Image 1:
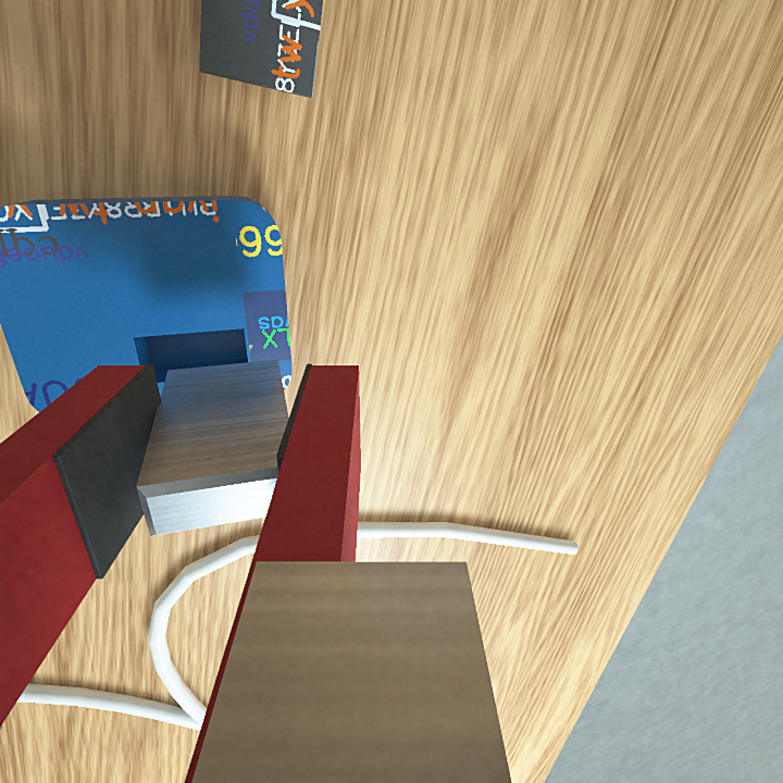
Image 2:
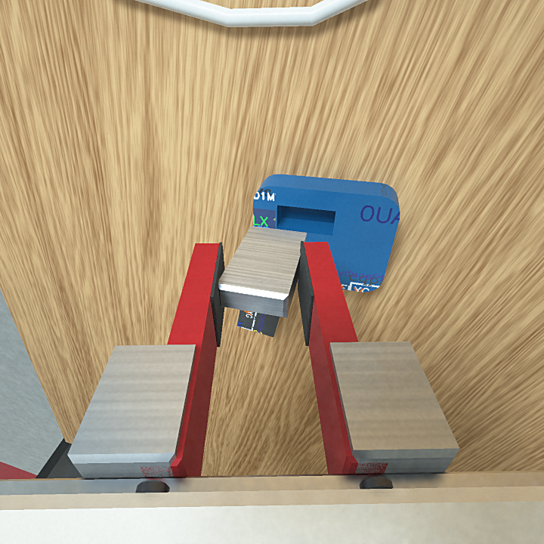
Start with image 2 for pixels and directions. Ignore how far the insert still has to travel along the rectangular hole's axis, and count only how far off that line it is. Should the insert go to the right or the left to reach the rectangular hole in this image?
The right

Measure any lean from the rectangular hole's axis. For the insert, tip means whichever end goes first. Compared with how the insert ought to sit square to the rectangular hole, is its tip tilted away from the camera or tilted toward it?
Away from the camera

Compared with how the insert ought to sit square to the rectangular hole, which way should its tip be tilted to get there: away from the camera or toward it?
Toward it

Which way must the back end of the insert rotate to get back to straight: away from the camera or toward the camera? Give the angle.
Away from the camera, 2°
